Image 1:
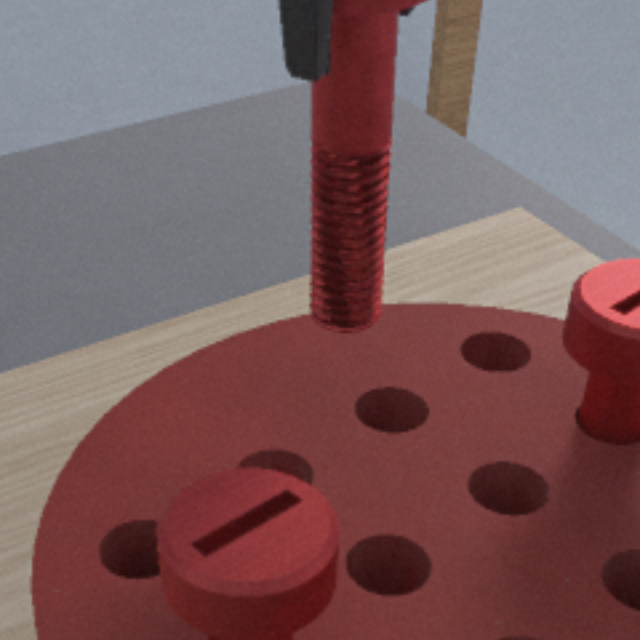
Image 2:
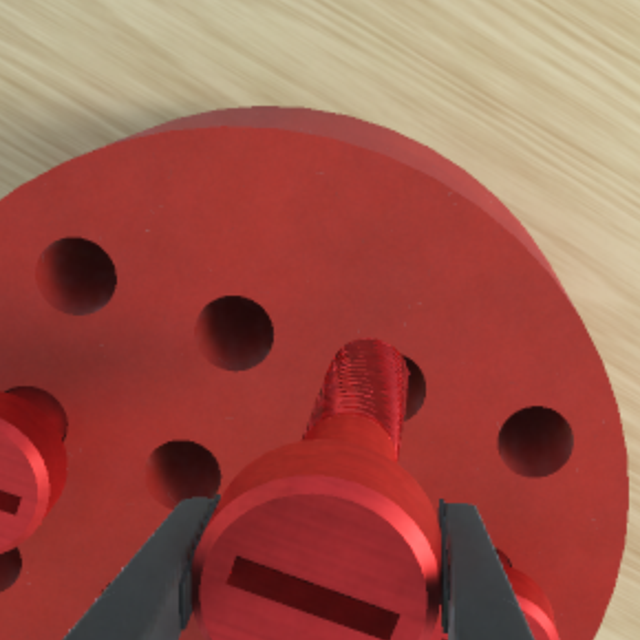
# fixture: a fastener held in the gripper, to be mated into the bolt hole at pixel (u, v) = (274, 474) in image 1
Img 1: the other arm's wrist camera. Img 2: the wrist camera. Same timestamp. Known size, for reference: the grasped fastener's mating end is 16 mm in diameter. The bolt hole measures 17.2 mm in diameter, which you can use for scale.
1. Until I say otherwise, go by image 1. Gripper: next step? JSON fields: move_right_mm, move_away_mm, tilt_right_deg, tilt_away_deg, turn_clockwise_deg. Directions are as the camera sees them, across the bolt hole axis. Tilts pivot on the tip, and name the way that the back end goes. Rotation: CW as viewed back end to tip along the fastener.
{"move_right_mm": -14.6, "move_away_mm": -26.4, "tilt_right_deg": 1, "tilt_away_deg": 2, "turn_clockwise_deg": 0}
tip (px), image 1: [345, 313]
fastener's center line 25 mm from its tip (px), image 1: [348, 210]
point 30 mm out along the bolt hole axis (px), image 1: [274, 361]
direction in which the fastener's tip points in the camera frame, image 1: [0.04, 0.69, 0.72]
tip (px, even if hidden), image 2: [368, 375]
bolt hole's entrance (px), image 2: [234, 333]
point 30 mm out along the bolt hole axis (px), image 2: [208, 379]
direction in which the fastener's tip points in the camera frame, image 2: [0.01, -0.22, 0.97]
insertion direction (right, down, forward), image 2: [-0.03, -0.22, 0.97]
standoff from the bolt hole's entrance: 24.3 mm
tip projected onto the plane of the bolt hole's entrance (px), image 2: [373, 338]
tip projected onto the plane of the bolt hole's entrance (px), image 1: [340, 401]
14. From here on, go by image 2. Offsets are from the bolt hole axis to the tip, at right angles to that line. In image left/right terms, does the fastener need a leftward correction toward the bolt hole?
Yes
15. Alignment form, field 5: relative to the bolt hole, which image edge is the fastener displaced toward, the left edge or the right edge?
Right edge
